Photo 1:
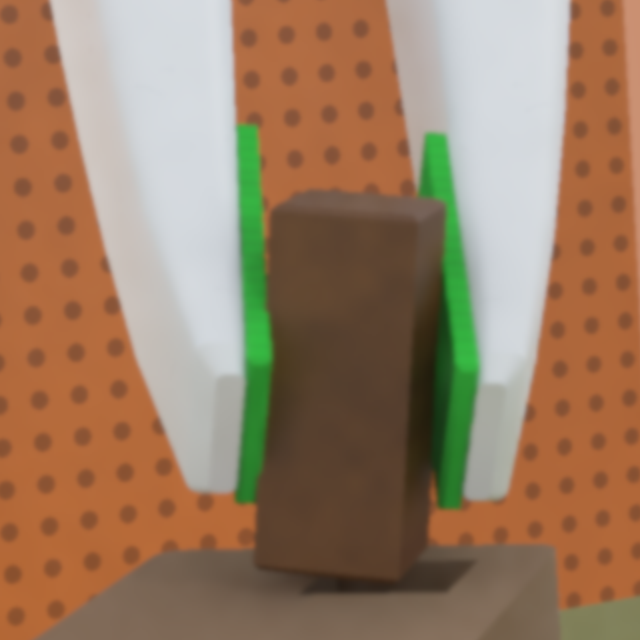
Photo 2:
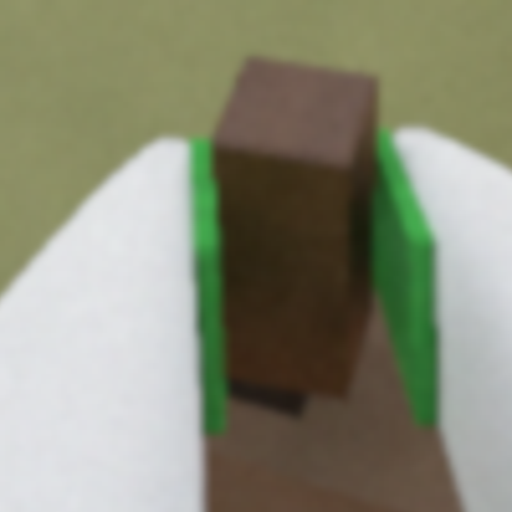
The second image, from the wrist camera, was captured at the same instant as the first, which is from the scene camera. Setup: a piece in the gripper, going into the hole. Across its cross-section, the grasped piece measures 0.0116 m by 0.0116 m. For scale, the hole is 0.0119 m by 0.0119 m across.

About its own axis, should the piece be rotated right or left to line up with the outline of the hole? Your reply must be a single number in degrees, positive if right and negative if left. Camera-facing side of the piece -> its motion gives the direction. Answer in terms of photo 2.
-1
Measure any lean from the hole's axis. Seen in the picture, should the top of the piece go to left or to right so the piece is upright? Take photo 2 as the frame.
right
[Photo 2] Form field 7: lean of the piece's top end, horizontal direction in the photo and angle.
Left, 7°
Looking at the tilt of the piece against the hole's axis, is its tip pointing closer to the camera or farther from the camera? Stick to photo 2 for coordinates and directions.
closer
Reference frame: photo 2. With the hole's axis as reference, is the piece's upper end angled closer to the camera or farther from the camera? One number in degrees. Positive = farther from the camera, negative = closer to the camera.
2
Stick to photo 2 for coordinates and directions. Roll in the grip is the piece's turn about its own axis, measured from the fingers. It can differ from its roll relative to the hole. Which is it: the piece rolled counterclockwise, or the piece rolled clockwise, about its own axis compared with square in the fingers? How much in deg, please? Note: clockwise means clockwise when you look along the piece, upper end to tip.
18 degrees clockwise
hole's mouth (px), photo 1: [390, 577]
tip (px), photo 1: [341, 561]
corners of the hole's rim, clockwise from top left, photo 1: [298, 594], [335, 562], [478, 560], [447, 592]
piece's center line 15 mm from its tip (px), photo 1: [351, 375]
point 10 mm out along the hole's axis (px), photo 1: [381, 453]
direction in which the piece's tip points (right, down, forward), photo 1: [-0.05, 0.99, 0.16]
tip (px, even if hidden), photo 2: [298, 344]
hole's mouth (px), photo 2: [255, 352]
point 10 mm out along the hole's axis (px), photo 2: [266, 280]
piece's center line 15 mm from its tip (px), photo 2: [297, 226]
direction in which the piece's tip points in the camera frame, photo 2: [0.07, 0.79, 0.60]
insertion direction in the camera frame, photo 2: [-0.04, 0.76, 0.65]
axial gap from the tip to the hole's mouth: 1.5 mm
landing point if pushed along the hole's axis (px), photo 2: [296, 355]
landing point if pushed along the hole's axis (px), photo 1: [343, 580]
